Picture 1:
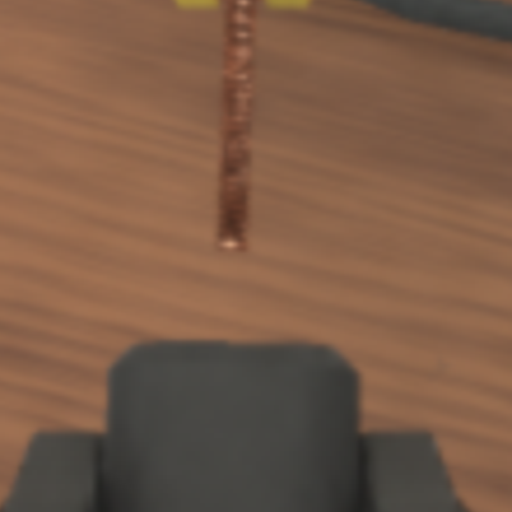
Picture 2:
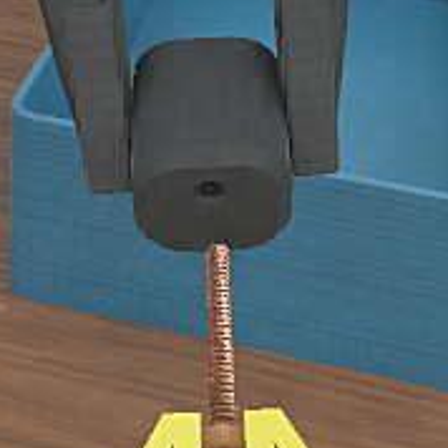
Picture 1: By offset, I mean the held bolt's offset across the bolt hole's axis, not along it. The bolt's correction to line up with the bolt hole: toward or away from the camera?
Toward

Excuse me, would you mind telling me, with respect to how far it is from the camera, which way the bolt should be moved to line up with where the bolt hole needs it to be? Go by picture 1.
Nearer the camera

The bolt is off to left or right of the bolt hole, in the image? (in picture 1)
Left

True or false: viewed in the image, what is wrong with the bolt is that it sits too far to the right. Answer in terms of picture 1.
False

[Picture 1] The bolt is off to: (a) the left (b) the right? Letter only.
a
